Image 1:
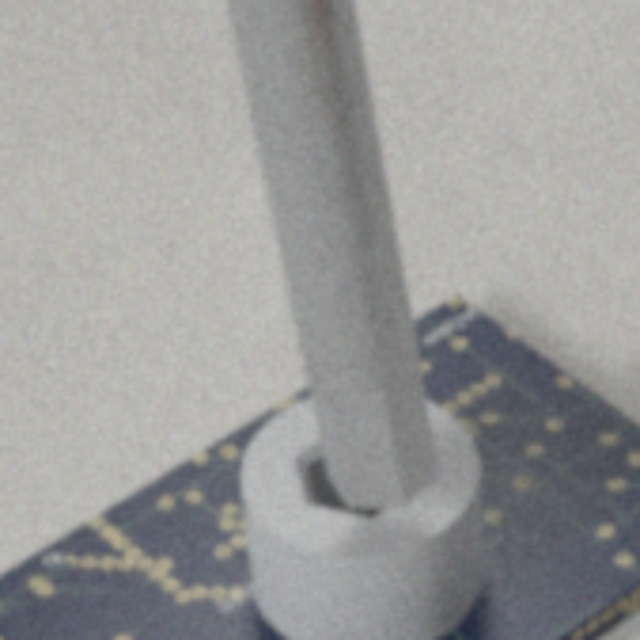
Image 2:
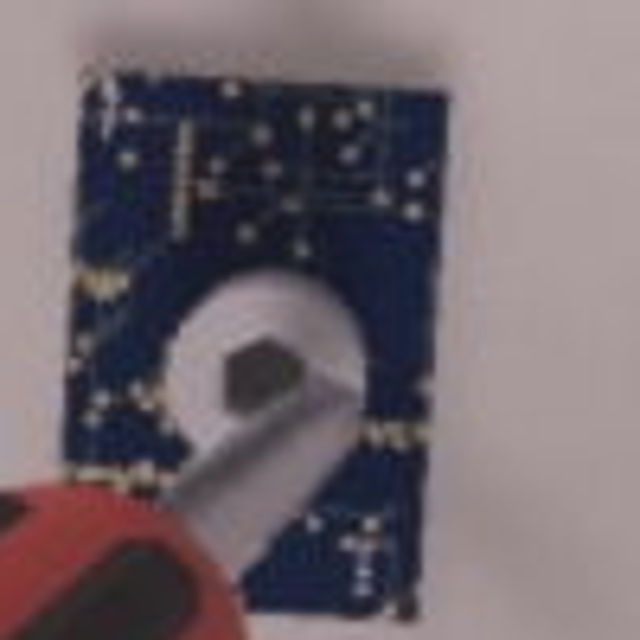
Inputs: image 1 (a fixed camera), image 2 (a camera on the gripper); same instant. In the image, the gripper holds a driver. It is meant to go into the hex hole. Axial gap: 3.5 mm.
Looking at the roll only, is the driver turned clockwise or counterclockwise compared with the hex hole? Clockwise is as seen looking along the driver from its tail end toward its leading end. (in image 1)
Counterclockwise
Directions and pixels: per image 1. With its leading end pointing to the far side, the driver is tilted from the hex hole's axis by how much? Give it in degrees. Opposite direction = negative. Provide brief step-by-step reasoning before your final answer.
If it were straight, the driver would be seen about 46° from end-on
It's seen about 52° from end-on
Its tail end leans 52 - 46 = 6° to the far side, so its leading end points to the near side
=> -6
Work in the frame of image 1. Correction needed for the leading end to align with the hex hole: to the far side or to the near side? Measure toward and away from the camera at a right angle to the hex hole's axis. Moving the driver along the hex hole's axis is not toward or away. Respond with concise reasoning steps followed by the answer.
Leading end at (385,481), hex hole at (360,470)
Gap along the axis ≈ 3.5 mm
Pushed straight in, it lands at (387,520)
Its miss has a component of 51.9 px to the near side
Scale that way ≈ 10.79 px/mm
Offset = 51.9 / 10.79 = 4.8 mm
=> Far side
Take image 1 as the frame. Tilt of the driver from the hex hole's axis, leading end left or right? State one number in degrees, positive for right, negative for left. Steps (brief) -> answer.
Leading end at (385,481)
30 mm back along its center line: (306,83)
If it were straight, that would be at (362,107)
The difference has a component of 54.4 px left
At about 17.27 px/mm, that's 54.4 / 17.27 = 3.1 mm
Its tail end leans asin(3.1 / 30) = 6° that way, so its leading end points right
=> 6
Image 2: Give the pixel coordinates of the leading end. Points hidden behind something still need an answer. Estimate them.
(321,415)
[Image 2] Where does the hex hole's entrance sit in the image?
(265,382)
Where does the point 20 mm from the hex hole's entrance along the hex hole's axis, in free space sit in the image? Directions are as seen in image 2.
(250,425)
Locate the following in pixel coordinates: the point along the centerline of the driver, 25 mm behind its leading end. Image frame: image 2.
(258,477)
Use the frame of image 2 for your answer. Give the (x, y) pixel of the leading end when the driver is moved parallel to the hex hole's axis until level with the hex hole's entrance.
(323,407)
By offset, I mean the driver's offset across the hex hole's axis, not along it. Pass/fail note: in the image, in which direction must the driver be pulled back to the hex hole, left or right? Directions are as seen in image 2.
Left
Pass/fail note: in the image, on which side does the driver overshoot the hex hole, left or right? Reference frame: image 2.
Right
